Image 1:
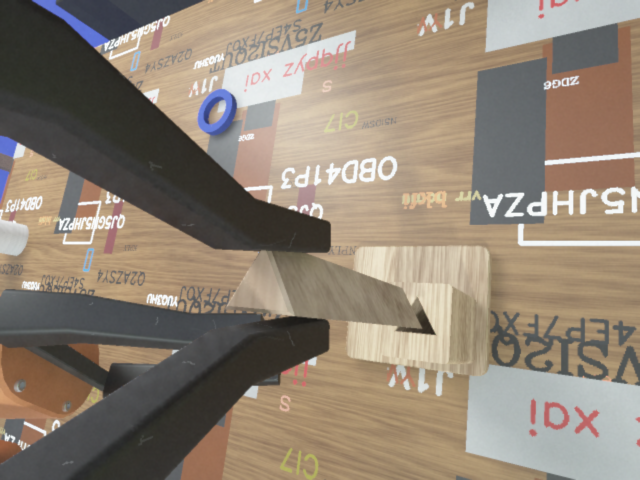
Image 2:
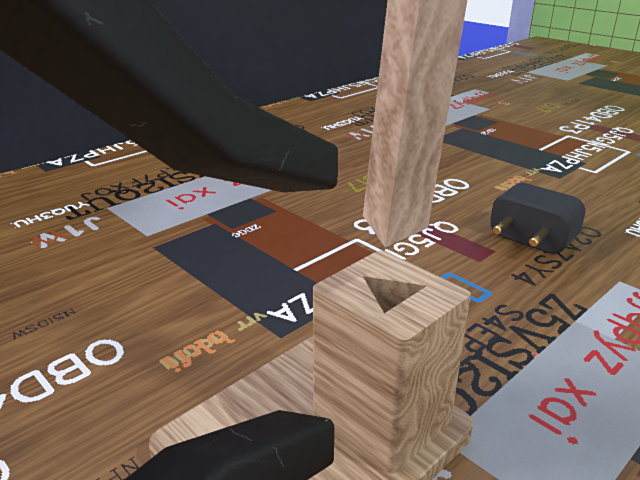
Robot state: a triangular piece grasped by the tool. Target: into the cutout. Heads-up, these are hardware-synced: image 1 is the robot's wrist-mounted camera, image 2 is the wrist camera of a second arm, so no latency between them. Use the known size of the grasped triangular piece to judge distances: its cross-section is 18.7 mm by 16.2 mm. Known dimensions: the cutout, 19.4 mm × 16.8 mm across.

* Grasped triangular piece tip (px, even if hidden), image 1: (401, 313)
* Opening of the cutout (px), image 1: (415, 320)
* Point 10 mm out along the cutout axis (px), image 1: (408, 318)
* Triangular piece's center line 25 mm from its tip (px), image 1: (381, 309)
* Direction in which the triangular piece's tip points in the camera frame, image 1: [0.47, 0.21, 0.86]
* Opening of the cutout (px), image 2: (391, 290)
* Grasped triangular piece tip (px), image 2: (391, 232)
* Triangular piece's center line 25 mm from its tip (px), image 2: (403, 145)
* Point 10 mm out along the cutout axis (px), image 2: (393, 260)
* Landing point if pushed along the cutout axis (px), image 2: (387, 288)
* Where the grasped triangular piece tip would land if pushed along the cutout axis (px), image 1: (415, 317)
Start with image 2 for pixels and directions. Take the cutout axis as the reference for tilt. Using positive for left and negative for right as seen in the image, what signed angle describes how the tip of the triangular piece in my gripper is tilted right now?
4°
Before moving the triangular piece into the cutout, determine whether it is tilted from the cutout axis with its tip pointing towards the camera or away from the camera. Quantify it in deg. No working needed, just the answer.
2 degrees towards
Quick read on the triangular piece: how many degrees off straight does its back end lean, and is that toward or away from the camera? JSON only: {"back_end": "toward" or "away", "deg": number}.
{"back_end": "away", "deg": 2}
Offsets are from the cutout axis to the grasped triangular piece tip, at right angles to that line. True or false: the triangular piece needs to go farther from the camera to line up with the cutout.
False
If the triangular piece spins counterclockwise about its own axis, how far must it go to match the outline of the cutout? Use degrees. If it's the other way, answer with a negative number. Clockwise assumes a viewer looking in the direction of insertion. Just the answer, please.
0
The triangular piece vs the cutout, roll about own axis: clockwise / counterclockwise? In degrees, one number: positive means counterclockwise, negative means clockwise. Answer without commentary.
0
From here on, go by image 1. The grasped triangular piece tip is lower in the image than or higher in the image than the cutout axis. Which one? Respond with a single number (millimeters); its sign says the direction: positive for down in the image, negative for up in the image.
-1
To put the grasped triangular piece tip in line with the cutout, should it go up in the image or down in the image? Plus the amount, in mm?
1 mm down
